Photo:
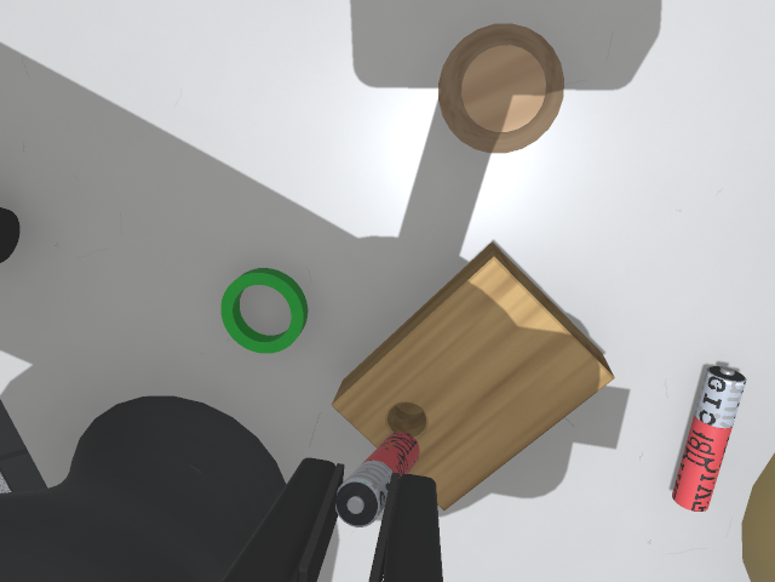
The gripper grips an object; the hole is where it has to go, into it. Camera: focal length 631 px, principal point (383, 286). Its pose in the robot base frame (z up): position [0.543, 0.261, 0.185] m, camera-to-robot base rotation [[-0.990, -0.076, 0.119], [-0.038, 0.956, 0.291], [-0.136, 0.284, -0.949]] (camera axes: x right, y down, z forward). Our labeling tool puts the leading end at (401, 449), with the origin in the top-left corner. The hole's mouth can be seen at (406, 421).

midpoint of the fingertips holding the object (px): (366, 489)
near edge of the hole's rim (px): (410, 404)
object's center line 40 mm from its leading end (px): (361, 497)
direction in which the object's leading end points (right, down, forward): [0.25, -0.02, 0.97]
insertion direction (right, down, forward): [0.14, -0.28, 0.95]
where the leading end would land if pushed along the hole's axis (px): (404, 434)
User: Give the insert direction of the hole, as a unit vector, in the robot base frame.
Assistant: [0.00, 0.00, -1.00]
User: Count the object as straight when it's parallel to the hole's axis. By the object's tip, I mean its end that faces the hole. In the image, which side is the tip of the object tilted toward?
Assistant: Right
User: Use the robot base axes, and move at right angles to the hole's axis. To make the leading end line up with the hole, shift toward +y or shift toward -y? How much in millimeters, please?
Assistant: -y, 4 mm
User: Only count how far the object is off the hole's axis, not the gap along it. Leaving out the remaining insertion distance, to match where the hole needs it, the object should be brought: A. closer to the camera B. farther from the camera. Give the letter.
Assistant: A
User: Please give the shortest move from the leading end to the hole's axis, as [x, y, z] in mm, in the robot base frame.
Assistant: [-0.3, -4.2, 0.0]
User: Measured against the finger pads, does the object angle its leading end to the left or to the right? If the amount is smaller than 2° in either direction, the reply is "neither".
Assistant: right
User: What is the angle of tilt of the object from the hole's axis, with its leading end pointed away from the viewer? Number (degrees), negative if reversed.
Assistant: +14
